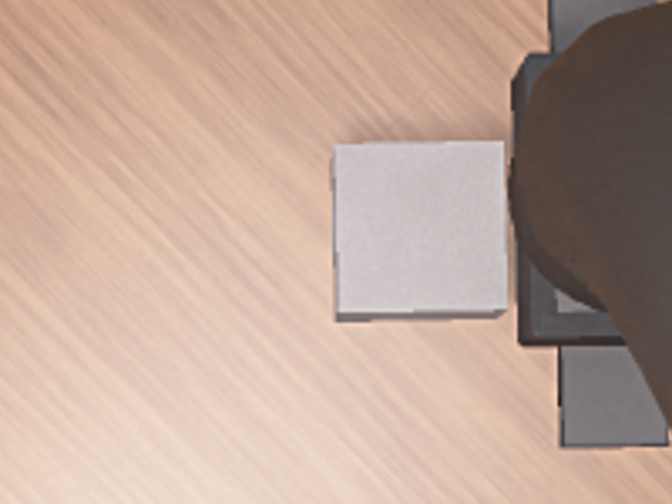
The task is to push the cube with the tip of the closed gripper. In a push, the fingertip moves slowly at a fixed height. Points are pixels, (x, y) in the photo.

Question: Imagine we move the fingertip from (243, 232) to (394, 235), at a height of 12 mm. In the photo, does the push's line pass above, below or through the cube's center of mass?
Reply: Through it

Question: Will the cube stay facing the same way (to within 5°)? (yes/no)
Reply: yes
